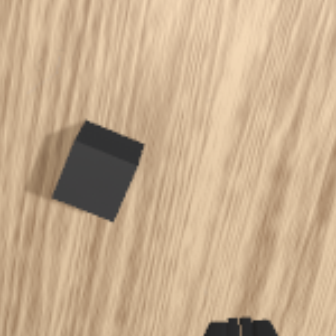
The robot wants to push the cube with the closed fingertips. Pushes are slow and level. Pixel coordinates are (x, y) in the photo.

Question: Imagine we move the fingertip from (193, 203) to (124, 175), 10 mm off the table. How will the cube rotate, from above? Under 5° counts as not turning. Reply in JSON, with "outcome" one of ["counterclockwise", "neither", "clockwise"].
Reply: {"outcome": "neither"}
